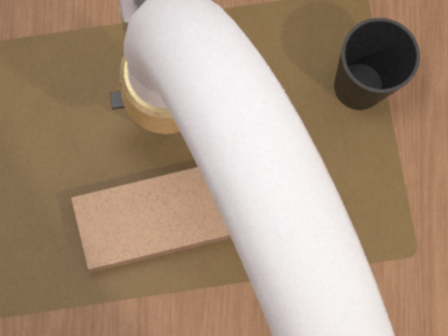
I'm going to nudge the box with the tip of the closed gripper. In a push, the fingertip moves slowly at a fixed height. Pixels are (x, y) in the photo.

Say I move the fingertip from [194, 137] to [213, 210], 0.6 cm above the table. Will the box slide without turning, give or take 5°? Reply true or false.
false
